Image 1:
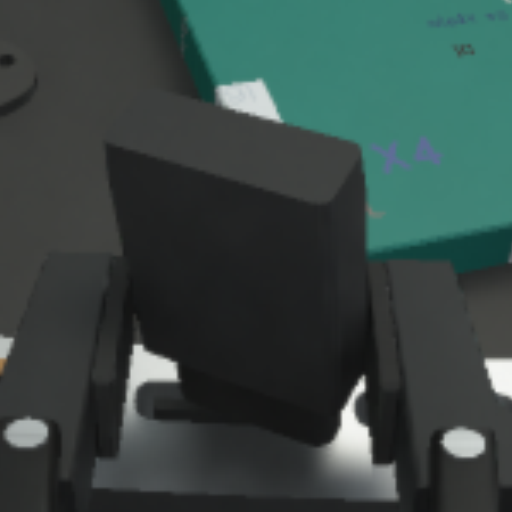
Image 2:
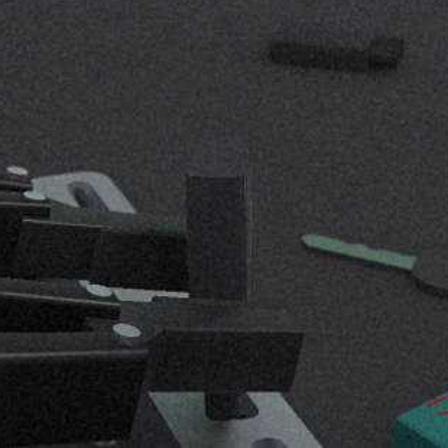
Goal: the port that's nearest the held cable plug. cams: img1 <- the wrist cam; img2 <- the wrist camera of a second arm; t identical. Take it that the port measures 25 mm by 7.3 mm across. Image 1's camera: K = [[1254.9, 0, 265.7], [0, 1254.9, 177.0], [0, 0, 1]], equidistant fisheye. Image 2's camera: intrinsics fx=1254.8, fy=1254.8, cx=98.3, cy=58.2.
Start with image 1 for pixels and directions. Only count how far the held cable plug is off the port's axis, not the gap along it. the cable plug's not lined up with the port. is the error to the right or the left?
to the right
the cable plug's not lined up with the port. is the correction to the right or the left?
to the left
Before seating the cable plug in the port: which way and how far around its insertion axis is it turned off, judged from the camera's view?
clockwise 26°
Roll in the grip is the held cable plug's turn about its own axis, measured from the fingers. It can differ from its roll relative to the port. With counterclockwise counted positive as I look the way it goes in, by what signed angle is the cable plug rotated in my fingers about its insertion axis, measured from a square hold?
-26°
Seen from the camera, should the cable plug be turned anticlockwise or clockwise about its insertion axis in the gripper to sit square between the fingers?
Anticlockwise
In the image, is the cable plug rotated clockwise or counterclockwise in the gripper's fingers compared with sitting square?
clockwise
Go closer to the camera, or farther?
Farther.
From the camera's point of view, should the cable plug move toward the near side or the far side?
Toward the far side.
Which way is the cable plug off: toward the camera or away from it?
Toward the camera, 1.6 mm.
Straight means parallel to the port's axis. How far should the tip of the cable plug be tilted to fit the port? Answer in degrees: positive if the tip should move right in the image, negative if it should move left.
-8°
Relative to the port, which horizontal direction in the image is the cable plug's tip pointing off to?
Right
